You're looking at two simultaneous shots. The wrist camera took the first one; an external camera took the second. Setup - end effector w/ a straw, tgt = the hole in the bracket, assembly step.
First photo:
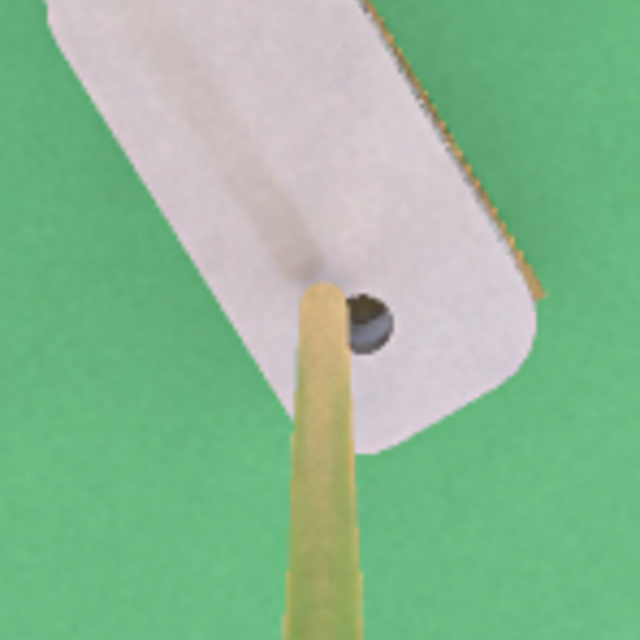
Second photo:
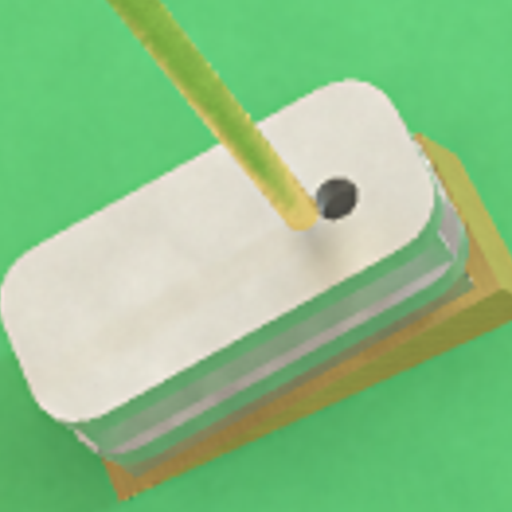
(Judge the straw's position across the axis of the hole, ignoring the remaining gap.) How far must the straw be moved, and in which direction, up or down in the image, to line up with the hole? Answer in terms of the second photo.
5 mm up
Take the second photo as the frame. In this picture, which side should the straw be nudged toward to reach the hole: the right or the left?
It should be nudged toward the right.
